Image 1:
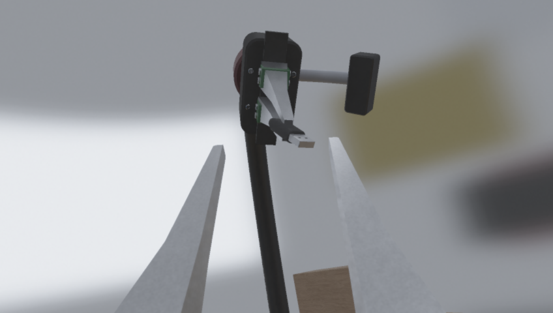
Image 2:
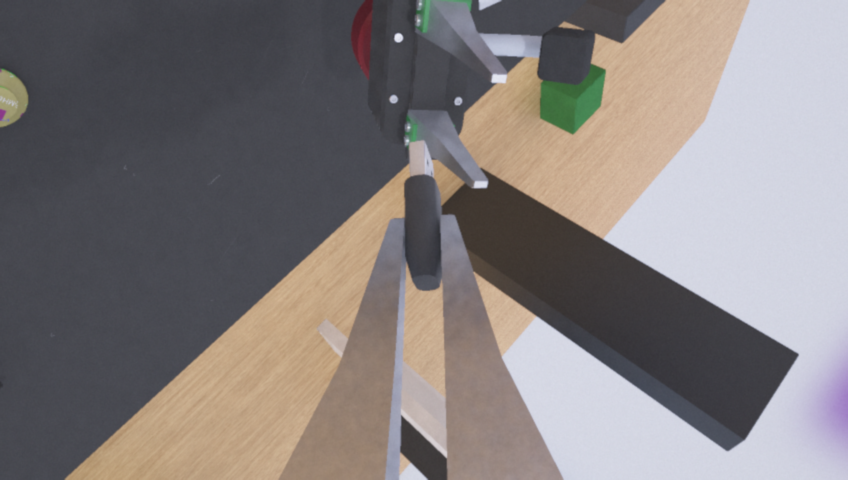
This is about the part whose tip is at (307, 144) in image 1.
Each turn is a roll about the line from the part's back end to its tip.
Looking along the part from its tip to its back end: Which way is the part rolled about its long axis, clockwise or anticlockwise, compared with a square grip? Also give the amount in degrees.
clockwise, 8°
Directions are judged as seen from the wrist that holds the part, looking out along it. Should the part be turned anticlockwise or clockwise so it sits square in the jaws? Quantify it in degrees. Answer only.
clockwise, 8°
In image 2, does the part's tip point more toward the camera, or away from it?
away
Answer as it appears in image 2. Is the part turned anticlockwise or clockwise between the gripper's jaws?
anticlockwise
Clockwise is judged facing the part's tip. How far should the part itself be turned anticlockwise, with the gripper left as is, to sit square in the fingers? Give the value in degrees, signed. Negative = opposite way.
8
